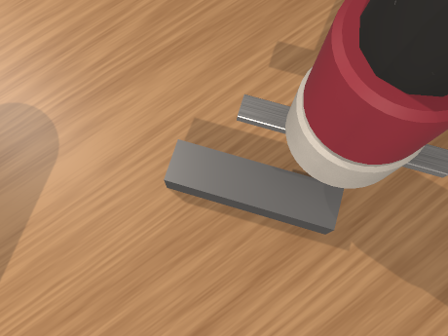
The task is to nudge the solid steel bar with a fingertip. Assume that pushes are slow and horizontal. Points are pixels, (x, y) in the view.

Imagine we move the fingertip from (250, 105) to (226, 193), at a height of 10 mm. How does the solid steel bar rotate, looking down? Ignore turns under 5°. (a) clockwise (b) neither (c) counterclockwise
c
